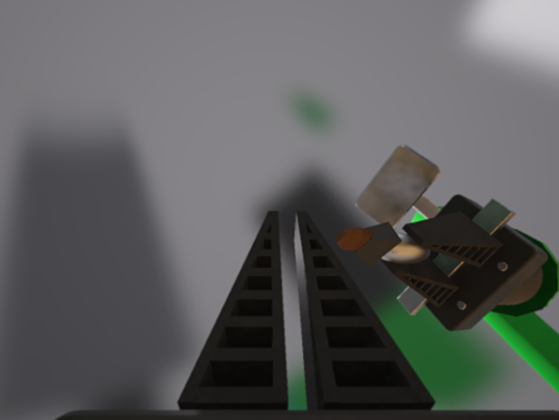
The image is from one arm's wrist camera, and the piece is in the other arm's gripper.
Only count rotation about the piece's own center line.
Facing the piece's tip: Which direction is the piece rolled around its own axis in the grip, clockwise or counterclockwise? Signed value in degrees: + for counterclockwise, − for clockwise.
-10
